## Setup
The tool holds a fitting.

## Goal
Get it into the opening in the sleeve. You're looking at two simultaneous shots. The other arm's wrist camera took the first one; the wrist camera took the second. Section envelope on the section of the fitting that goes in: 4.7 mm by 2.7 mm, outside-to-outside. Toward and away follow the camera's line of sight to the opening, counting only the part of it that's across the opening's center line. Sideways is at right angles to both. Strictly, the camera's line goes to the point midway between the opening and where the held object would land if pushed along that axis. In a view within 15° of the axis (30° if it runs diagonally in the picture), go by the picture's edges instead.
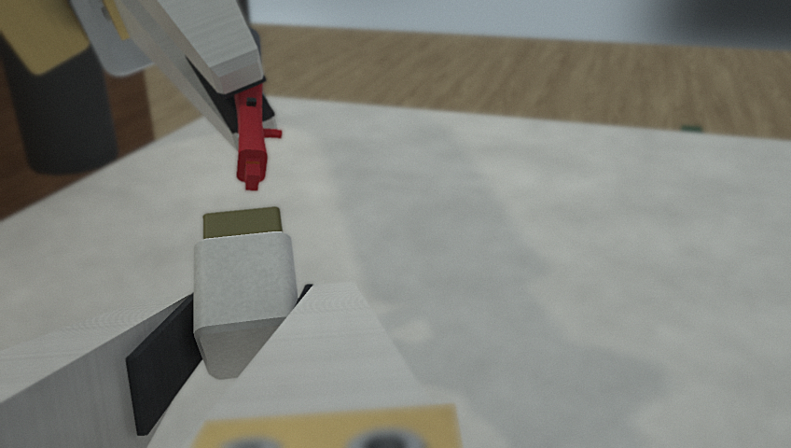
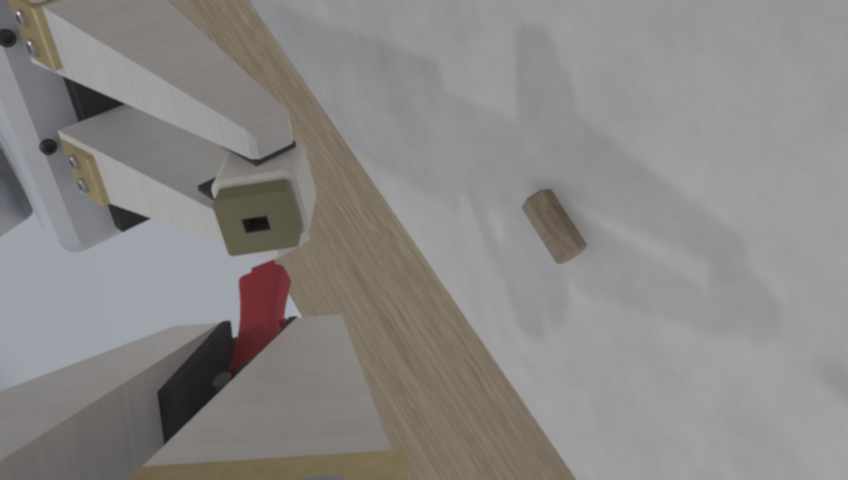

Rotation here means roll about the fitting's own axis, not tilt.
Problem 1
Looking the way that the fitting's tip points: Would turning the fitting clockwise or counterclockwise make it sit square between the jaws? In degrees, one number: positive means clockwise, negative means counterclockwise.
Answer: +16
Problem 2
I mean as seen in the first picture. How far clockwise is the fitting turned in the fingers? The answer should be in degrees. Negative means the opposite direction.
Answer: +16
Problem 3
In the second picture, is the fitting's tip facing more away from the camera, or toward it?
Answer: away
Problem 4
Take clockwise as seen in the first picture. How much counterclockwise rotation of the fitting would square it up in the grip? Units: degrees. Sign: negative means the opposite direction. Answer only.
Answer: +16
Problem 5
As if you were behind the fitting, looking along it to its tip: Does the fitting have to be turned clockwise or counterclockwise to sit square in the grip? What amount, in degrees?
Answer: clockwise, 16 deg
